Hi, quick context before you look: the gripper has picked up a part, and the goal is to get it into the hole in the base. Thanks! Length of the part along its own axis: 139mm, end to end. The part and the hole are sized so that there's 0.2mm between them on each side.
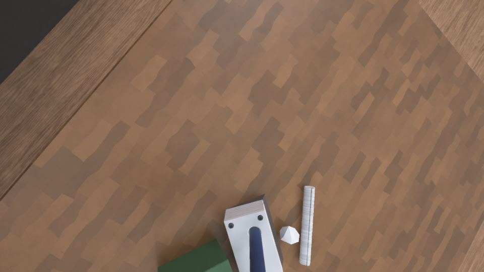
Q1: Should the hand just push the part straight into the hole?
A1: Not yet. Tilt the part's back end 4° to the far side, pivoting on its leading end. Shift the part 0.6 mm left and 2.3 mm to the far side. Then slide it straight in.
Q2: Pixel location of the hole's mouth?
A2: (254, 232)
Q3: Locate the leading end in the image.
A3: (255, 234)
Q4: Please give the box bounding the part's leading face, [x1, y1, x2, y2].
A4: [249, 228, 261, 239]
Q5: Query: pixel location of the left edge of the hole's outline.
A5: (248, 233)
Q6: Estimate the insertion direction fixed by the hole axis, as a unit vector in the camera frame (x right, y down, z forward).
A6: [0.01, -0.13, 0.99]
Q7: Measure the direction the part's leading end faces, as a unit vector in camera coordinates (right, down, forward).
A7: [0.02, -0.06, 1.00]
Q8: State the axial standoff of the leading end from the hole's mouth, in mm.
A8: 7.0
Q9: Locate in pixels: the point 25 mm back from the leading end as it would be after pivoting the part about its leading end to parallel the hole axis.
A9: (256, 248)
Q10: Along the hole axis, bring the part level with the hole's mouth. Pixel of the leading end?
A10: (254, 230)
